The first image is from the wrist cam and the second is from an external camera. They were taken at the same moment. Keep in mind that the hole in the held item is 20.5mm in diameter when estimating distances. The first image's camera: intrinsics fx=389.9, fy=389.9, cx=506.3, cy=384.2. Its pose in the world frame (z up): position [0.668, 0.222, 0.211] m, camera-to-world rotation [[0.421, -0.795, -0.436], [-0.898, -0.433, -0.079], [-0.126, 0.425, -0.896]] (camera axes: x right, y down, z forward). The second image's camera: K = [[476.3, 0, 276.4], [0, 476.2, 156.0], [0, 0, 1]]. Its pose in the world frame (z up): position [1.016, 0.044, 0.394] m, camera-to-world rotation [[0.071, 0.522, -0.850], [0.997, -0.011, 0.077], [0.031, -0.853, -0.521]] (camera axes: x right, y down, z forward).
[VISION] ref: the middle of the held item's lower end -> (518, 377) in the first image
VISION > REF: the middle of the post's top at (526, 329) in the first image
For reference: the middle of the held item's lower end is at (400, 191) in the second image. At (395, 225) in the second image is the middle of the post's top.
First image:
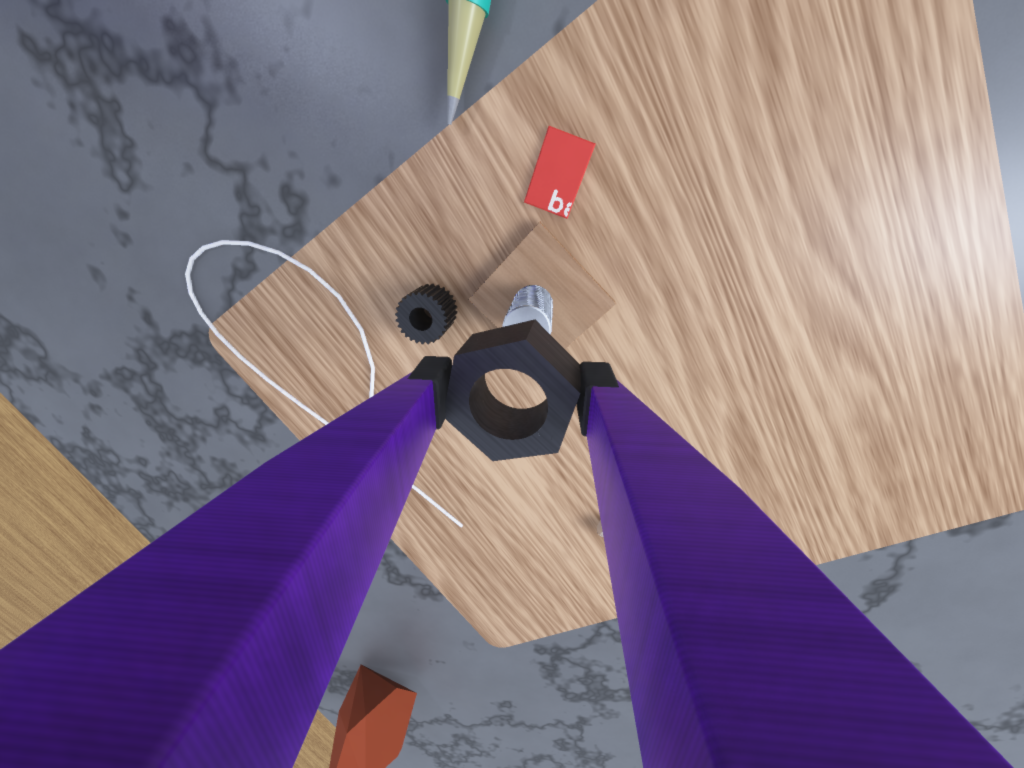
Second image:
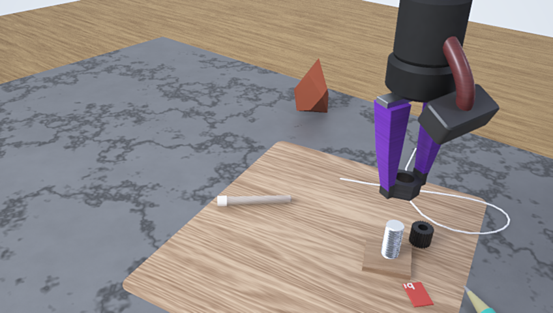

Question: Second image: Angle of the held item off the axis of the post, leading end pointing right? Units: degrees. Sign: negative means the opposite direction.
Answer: -2
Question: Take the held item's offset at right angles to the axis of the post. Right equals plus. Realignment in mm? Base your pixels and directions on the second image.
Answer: 1 mm
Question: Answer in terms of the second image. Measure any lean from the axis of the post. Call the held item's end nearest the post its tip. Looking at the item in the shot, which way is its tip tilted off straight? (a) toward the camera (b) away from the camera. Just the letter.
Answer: a
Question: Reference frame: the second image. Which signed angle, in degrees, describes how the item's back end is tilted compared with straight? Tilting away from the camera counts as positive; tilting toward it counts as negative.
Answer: +3°
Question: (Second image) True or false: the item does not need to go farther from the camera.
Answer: False
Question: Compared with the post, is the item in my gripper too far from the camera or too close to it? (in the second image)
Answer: It's too close to the camera.
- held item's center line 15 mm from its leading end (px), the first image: (509, 402)
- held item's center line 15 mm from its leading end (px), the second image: (404, 179)
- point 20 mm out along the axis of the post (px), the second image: (398, 210)
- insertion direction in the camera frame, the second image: [-0.03, 0.85, 0.52]
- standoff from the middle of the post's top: 45 mm
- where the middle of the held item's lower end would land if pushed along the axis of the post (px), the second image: (394, 225)
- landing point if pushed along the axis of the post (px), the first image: (530, 331)
